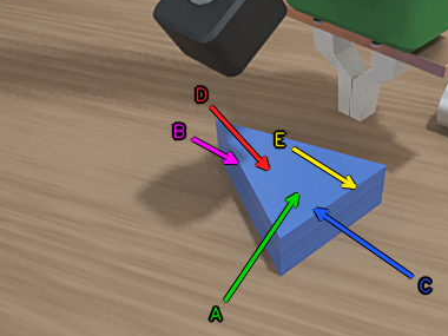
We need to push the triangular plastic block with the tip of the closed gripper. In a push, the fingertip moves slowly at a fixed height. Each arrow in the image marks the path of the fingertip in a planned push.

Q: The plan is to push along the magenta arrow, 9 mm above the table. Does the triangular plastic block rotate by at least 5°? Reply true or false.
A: true
